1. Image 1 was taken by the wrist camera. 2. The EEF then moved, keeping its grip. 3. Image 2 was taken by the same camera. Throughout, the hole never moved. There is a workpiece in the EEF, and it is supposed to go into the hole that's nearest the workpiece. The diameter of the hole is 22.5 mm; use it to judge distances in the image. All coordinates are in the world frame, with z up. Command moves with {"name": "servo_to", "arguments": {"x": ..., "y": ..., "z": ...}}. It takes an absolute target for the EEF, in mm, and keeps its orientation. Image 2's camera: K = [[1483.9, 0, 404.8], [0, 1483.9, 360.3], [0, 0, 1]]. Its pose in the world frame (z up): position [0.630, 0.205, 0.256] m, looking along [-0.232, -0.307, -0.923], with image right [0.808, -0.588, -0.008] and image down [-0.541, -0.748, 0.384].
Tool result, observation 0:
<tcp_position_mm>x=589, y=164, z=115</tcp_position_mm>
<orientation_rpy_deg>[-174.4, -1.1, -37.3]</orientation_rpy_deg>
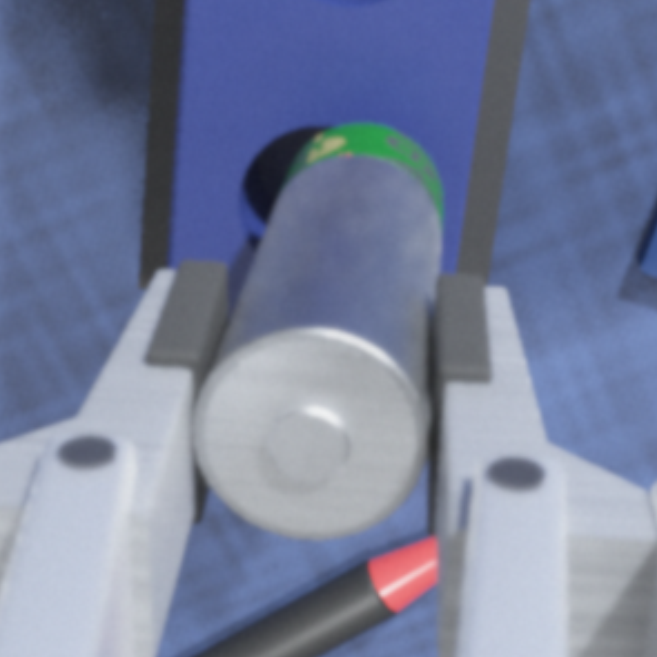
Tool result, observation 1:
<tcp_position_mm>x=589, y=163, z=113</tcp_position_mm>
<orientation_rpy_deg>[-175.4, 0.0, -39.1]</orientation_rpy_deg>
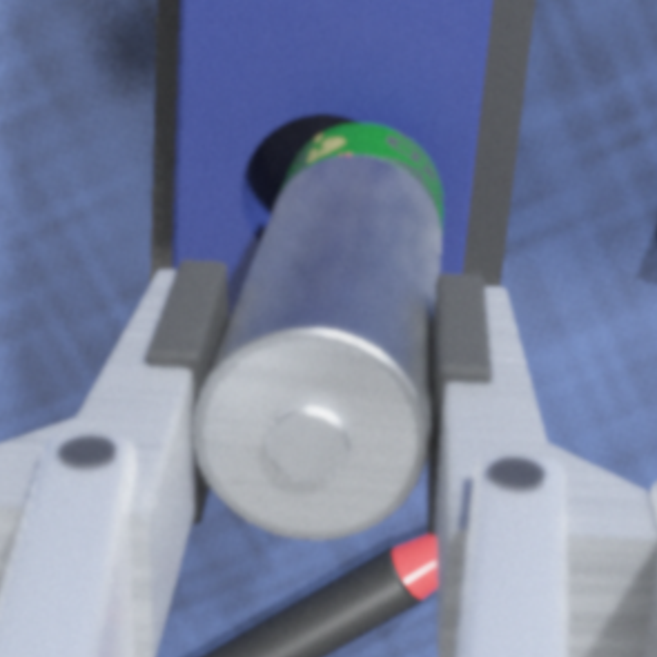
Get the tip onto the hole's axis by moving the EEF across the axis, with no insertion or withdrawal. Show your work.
Now at x=589, y=163, z=113
Move by x=-5, y=3, z=0
x: 589 - 5 = 584
y: 163 + 3 = 166
z: 113 + 0 = 113
So: {"name": "servo_to", "arguments": {"x": 584, "y": 166, "z": 113}}
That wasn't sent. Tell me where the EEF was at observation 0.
x=589, y=164, z=115
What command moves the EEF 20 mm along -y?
{"name": "servo_to", "arguments": {"x": 589, "y": 143, "z": 113}}
